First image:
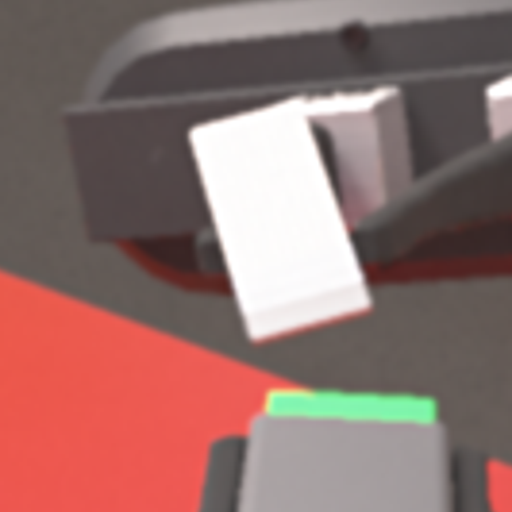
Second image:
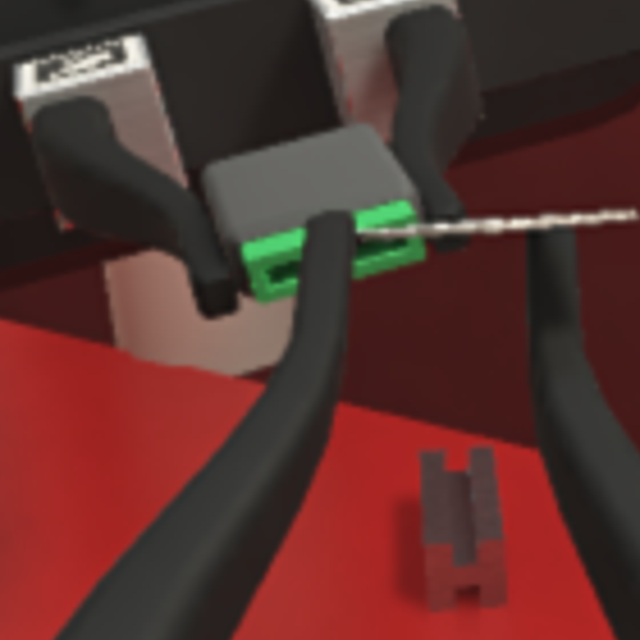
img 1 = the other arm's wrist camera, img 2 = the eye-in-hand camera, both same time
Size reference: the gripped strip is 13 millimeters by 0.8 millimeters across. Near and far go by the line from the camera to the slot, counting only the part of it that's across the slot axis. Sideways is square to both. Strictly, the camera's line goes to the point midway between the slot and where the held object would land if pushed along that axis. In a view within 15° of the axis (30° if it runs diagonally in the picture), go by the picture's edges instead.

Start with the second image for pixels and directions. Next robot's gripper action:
Tilt the gripped strip's back end 19° to the left and 11° further from the camera, pivoting on its tip. Turn it 13° anticlockwise, as seen from its back end. Move the gripped strip 5.5 mm to the left and 3.4 mm further from the camera. Then push it straight in.

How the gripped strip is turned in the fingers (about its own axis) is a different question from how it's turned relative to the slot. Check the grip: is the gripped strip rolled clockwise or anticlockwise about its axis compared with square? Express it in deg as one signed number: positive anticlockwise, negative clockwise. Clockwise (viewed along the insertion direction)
8
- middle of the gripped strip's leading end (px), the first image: (312, 324)
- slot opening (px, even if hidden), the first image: (351, 415)
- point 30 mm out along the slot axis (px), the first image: (358, 276)
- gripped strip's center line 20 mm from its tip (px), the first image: (272, 201)
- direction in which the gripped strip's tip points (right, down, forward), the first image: [0.30, 0.78, -0.55]
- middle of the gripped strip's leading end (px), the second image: (390, 233)
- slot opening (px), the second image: (337, 259)
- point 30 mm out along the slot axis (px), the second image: (392, 369)
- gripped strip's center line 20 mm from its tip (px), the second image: (479, 226)
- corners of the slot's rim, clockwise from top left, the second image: (265, 271), (404, 232), (408, 248), (269, 287)
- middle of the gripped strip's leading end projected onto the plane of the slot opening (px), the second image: (371, 202)
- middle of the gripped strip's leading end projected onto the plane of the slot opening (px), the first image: (307, 374)

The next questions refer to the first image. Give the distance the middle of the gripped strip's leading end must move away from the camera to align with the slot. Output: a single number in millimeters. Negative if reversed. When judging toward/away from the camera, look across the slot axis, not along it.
4.4

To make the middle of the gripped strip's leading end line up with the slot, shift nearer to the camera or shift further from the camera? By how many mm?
4.4 mm further
